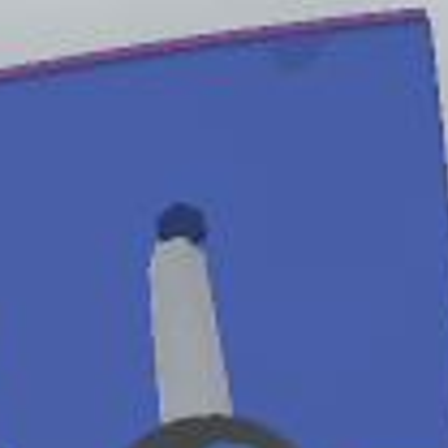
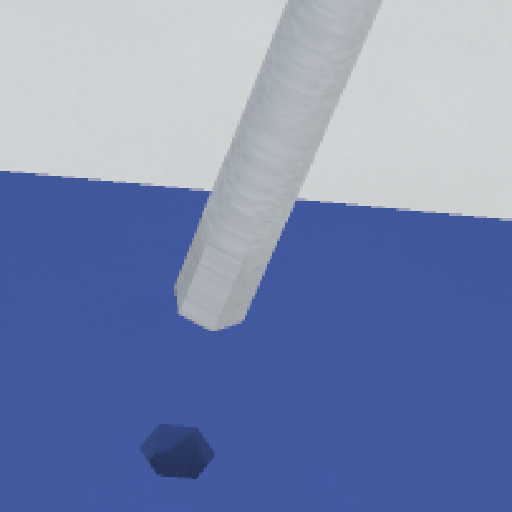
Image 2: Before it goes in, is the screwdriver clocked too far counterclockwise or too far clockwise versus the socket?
clockwise
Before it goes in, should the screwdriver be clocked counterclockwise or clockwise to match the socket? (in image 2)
counterclockwise
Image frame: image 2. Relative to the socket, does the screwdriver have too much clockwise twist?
Yes.
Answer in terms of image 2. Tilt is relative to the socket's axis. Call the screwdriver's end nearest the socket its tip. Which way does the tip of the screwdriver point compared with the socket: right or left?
Left
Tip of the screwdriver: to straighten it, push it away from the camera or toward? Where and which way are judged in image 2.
Away
